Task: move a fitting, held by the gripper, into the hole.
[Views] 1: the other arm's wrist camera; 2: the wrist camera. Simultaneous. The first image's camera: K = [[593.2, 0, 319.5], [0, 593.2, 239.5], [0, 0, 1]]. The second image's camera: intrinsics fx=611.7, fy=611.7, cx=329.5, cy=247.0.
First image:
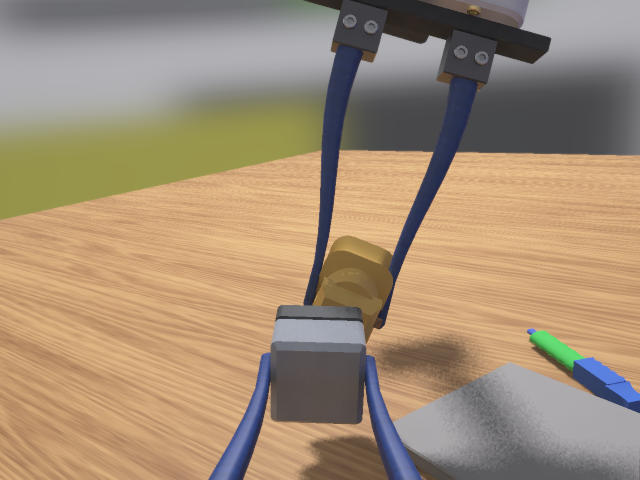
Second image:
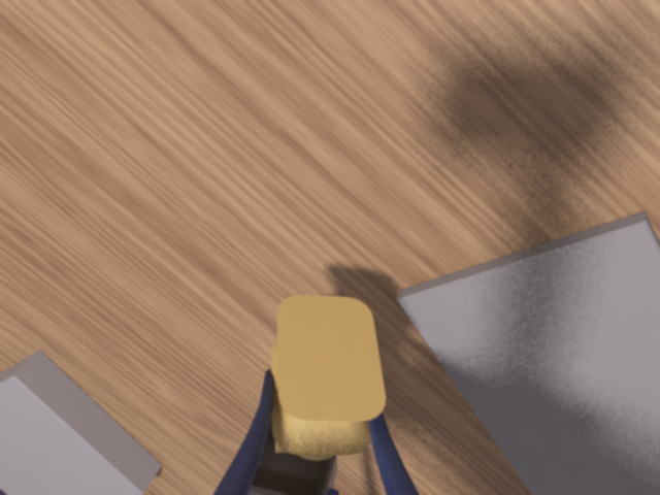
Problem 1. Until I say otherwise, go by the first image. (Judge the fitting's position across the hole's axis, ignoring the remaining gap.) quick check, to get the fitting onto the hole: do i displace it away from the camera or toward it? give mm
toward the camera, 3 mm

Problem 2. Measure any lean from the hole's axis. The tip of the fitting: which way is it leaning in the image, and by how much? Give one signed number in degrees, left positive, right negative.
9.0°

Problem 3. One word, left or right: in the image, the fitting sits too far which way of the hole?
right

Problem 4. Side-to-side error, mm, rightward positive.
7 mm
